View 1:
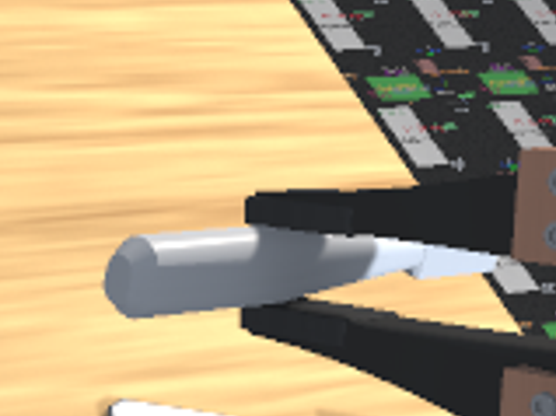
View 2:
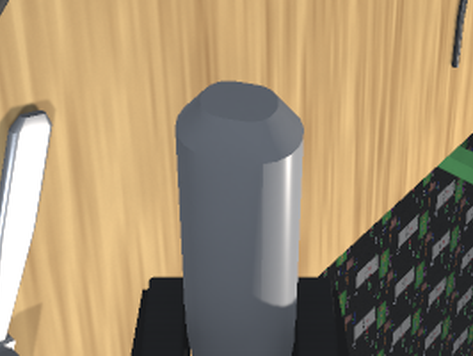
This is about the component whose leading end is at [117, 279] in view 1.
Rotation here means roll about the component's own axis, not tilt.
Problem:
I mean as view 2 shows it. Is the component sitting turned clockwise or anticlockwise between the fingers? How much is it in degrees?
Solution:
14° clockwise
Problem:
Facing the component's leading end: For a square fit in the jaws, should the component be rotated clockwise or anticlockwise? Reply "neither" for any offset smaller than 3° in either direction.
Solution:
anticlockwise
